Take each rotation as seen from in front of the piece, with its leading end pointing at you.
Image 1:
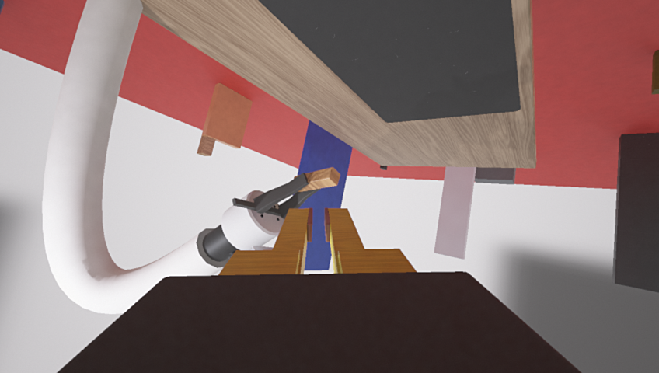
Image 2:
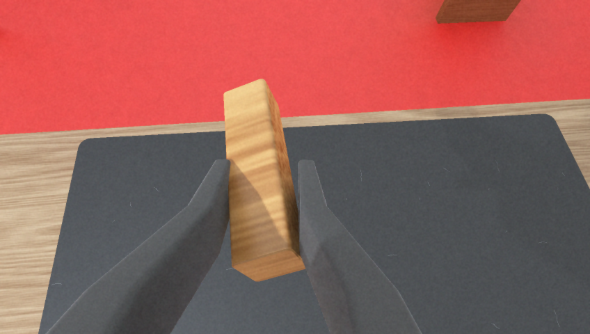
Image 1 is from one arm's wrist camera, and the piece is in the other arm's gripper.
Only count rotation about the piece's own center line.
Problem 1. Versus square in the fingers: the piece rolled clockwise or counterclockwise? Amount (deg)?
19° clockwise

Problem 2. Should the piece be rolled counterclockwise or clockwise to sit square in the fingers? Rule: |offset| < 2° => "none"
counterclockwise
